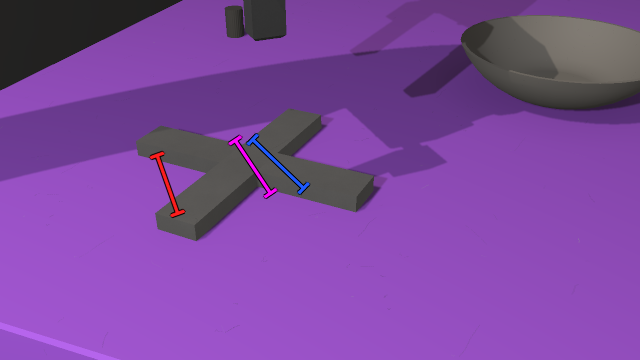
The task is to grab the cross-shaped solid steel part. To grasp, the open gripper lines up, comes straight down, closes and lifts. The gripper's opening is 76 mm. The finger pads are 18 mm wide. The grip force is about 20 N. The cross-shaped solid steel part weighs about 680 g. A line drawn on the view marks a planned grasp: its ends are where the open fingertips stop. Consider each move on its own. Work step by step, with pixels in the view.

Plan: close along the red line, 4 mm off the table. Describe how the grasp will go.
Open fingertips: (157, 155) and (177, 213)
Way in: a finger hits the cross-shaped solid steel part at (143, 143).
Answer: A finger hits the cross-shaped solid steel part on the way in.

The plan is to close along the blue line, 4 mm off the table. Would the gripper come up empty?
Open fingertips: (252, 139) and (303, 188)
Way in: a finger hits the cross-shaped solid steel part at (323, 184).
Answer: Yes
